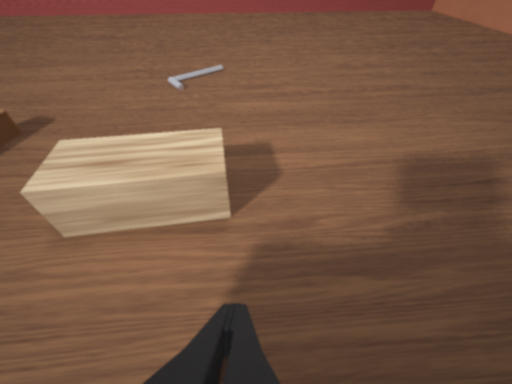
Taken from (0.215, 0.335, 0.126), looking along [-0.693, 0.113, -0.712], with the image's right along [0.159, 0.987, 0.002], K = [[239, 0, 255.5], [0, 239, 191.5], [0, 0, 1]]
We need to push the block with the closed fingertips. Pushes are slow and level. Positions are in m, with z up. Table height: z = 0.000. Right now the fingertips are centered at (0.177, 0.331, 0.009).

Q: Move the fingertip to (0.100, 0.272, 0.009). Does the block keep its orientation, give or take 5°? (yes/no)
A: no
